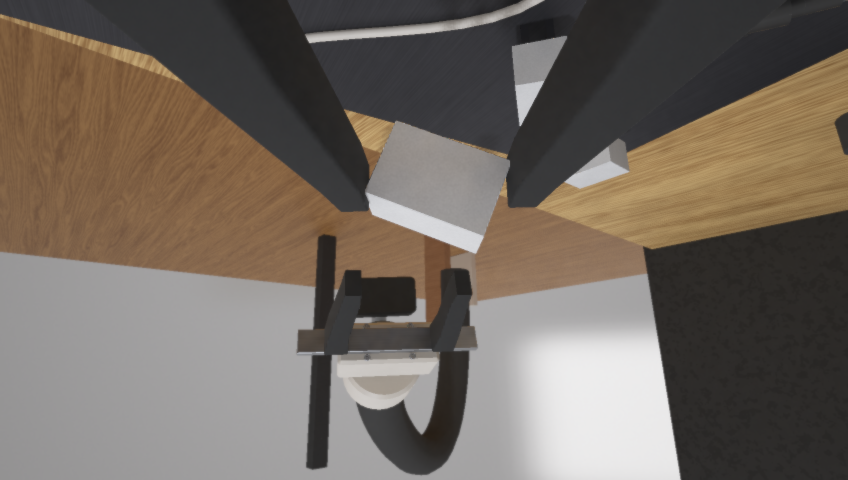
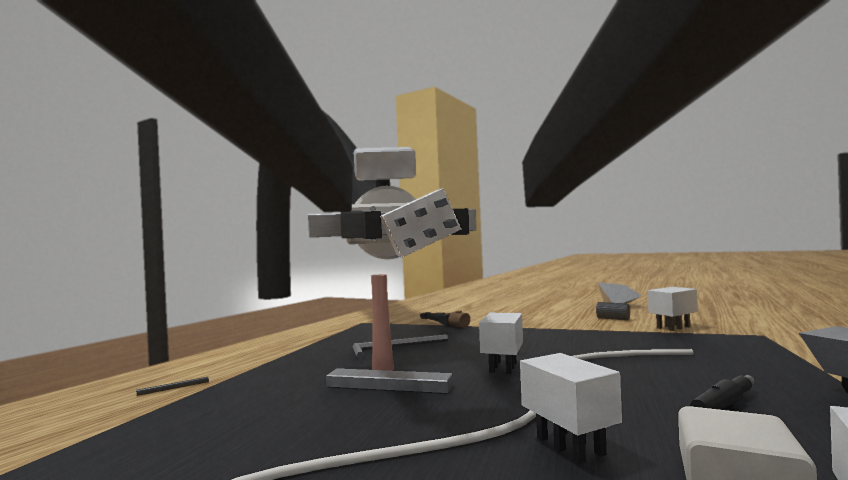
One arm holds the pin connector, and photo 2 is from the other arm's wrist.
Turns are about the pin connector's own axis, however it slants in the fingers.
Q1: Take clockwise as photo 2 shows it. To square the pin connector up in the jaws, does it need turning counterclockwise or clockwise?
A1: Clockwise
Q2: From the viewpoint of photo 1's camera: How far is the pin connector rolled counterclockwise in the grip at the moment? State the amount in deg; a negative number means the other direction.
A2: -23
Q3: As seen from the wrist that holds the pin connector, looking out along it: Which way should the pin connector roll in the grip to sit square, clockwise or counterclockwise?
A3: Counterclockwise
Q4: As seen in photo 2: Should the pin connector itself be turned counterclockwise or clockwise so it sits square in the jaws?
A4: Clockwise
